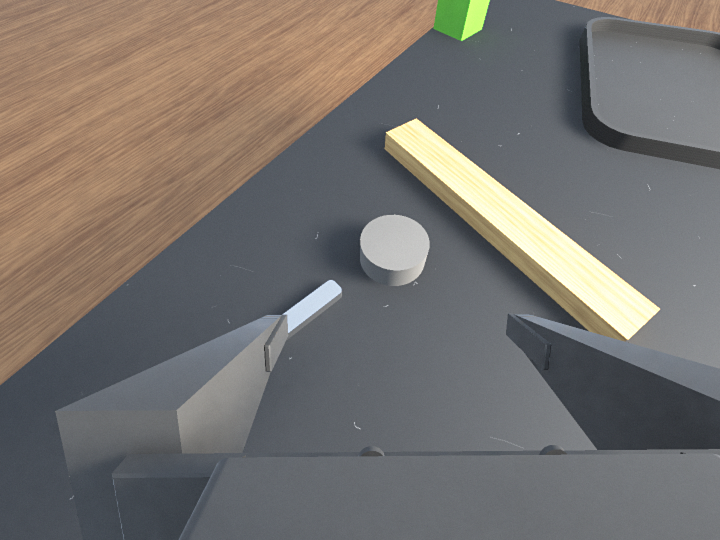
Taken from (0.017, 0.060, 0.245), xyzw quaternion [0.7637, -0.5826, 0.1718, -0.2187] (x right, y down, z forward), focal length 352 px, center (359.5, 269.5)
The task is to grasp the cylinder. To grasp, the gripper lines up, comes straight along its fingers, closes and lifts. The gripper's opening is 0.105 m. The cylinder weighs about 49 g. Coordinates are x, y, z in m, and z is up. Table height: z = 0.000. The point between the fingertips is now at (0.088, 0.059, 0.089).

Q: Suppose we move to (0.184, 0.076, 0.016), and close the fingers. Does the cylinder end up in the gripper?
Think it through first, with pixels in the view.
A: Open fingertips: (327, 248) and (458, 247)
Their height above the table: 0.016 m
Way in: clear.
The fingers overlap it by 0.016 m from their tips.
Width at the pads: 0.053 m
Once gripped, the pads press on it head-on.
Weight: about 49 g
Center of mass: (393, 249)
The pads can hold that.
Answer: Yes.

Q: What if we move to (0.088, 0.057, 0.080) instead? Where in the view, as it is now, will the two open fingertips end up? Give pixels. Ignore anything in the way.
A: (294, 332) and (504, 331)

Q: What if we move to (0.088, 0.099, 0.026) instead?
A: (245, 348) and (408, 347)

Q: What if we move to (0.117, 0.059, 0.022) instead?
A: (320, 325) and (473, 325)

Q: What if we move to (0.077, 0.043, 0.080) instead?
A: (315, 360) and (534, 359)
